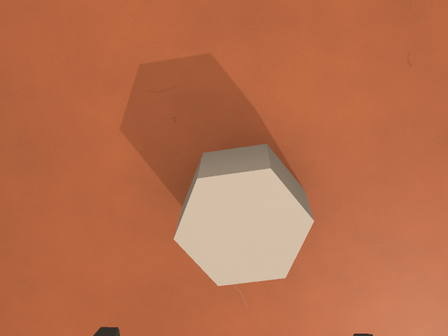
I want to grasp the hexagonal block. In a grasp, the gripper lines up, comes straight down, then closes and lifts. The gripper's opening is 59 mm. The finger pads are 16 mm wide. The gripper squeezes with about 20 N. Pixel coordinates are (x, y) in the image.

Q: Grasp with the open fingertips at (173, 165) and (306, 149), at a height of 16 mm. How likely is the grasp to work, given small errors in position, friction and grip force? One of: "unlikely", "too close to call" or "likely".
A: too close to call
